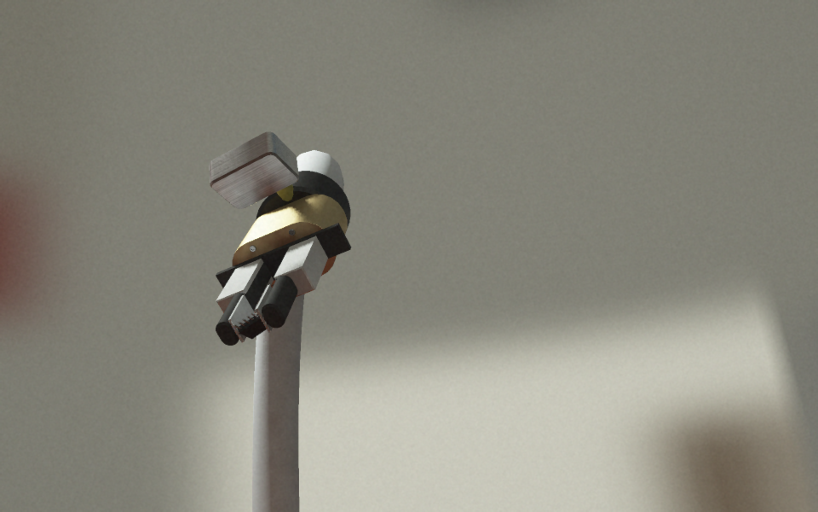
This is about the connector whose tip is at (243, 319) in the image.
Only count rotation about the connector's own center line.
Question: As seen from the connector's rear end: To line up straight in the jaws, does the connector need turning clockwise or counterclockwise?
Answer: counterclockwise
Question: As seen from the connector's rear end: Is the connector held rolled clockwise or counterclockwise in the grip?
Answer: clockwise
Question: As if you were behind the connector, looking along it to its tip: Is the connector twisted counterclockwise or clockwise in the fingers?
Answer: clockwise
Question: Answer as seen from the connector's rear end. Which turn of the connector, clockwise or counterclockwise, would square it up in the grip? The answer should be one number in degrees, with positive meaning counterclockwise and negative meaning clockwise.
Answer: 14
